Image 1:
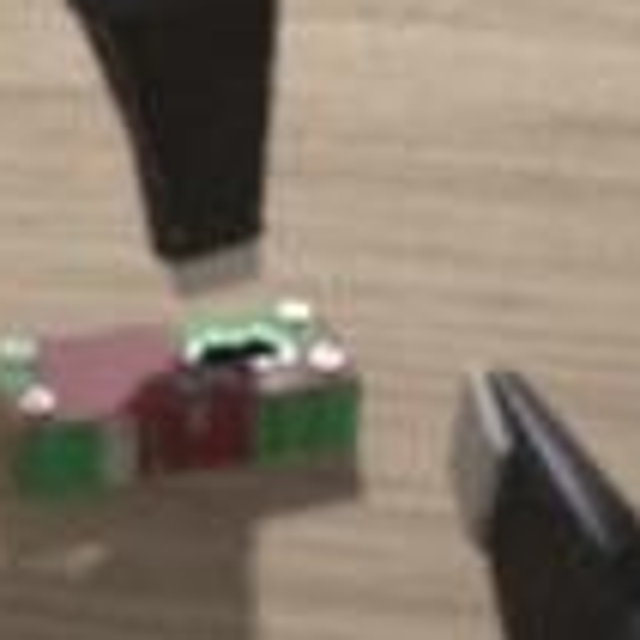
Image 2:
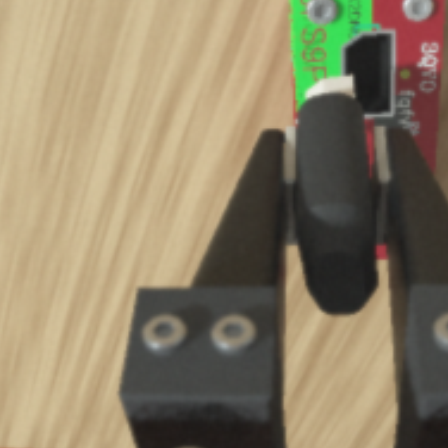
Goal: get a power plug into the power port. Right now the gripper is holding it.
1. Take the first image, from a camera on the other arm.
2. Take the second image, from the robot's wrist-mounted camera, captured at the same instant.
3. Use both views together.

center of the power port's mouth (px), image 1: (238, 350)
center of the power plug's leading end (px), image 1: (215, 281)
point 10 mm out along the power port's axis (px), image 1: (239, 305)
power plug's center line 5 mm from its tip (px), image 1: (211, 258)
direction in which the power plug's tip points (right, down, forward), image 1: [0.20, 0.82, 0.54]
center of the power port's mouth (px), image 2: (368, 75)
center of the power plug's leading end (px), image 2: (333, 115)
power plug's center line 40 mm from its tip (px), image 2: (338, 268)
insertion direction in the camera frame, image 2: [-0.06, -0.55, 0.83]
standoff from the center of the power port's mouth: 11.5 mm
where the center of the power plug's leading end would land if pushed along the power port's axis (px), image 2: (328, 88)
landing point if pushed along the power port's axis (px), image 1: (214, 332)
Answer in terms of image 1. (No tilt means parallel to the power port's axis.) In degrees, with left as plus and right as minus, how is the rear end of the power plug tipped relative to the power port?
+9°
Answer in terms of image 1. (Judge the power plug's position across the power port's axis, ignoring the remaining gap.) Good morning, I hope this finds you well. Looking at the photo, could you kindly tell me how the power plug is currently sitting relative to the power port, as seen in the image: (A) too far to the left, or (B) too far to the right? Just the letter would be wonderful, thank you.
A
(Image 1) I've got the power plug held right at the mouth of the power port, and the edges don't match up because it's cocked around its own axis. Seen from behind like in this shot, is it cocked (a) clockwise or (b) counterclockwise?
b
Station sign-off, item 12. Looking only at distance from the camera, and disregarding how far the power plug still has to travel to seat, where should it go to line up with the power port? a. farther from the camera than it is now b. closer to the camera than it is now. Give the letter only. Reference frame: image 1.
b
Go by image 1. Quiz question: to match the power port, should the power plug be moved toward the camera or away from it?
Toward it
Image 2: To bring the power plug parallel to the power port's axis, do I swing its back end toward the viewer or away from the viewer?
toward
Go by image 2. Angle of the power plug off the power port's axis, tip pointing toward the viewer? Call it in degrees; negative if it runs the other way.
+7
